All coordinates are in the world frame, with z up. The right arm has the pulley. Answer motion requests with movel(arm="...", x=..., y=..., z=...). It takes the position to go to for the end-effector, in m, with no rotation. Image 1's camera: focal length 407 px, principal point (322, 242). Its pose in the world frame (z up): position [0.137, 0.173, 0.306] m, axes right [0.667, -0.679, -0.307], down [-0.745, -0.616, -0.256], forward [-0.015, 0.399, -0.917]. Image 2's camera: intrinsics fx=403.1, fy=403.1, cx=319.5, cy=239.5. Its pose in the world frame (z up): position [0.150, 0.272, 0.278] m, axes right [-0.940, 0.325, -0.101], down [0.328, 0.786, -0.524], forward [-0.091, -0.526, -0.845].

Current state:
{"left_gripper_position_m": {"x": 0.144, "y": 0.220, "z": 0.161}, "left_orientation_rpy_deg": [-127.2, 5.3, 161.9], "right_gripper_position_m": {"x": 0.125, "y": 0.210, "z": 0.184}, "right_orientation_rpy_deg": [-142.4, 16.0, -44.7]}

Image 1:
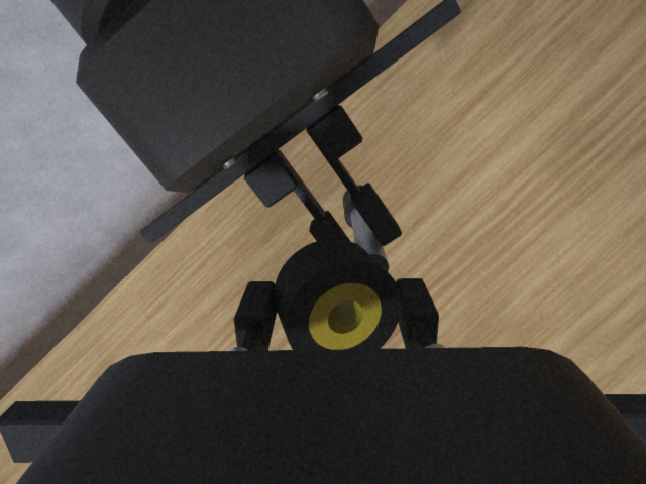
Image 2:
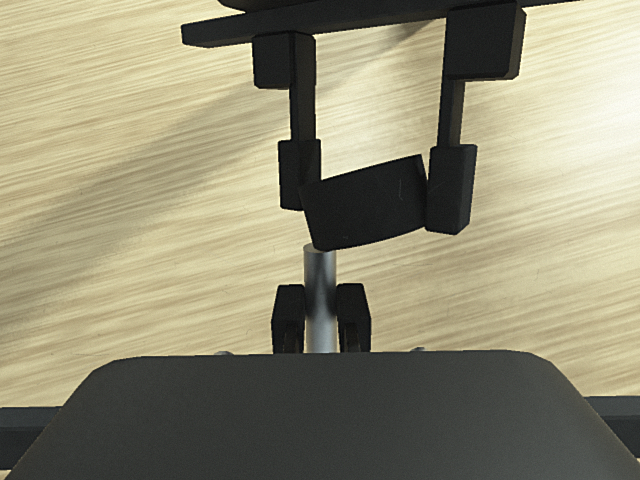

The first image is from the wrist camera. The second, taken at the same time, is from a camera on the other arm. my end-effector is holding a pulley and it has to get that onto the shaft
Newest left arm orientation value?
[-127.2, 5.3, 161.9]
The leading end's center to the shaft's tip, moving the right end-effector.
movel(arm="right", x=0.140, y=0.205, z=0.178)
